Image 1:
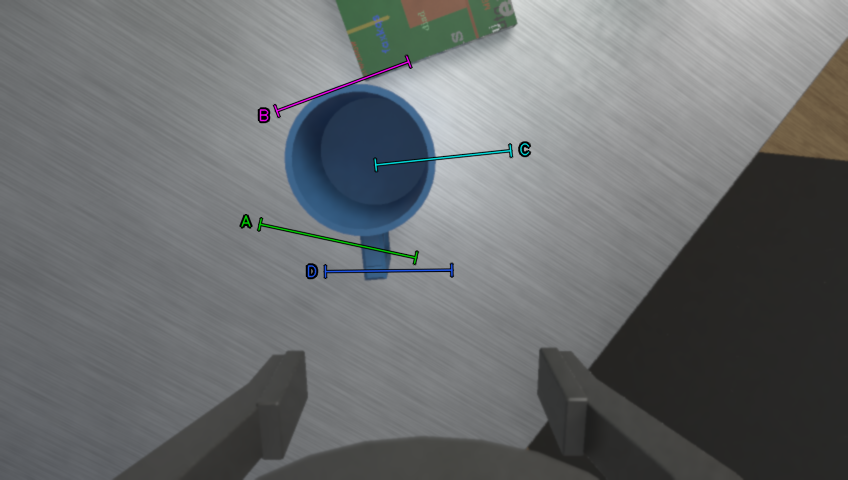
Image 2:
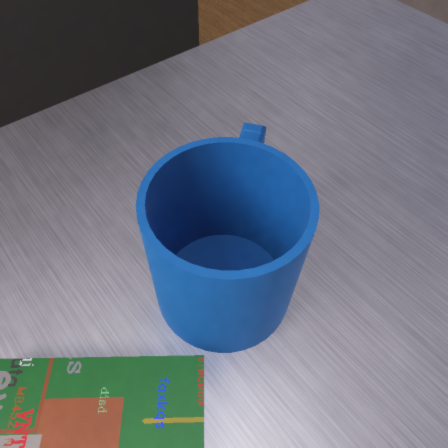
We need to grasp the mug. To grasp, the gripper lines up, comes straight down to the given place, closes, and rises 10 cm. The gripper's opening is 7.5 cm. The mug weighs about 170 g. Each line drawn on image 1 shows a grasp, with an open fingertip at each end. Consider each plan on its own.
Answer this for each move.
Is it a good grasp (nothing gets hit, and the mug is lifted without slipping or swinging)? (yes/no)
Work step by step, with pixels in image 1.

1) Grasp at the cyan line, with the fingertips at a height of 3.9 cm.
Open fingertips: (375, 164) and (510, 150)
Way in: clear.
The fingers overlap it by 3.8 cm from their tips.
Width at the pads: 0.5 cm
Once gripped, the pads press on it head-on.
Weight: about 170 g
Center of mass: (370, 166), 3.4 cm horizontally from the middle of where it's gripped
The pads can hold that.
Answer: yes

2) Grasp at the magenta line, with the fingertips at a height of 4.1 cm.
Open fingertips: (276, 110) and (408, 61)
Way in: clear.
The fingers overlap it by 3.5 cm from their tips.
They meet a corner or a slope.
That's too steep for friction to hold.
Answer: no

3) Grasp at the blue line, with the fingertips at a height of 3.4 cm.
Open fingertips: (325, 271) and (451, 270)
Way in: clear.
The fingers overlap it by 3.0 cm from their tips.
Width at the pads: 1.1 cm
Once gripped, the pads press on it head-on.
Weight: about 170 g
Center of mass: (370, 166), 5.7 cm horizontally from the middle of where it's gripped
The pads can hold that.
Answer: yes
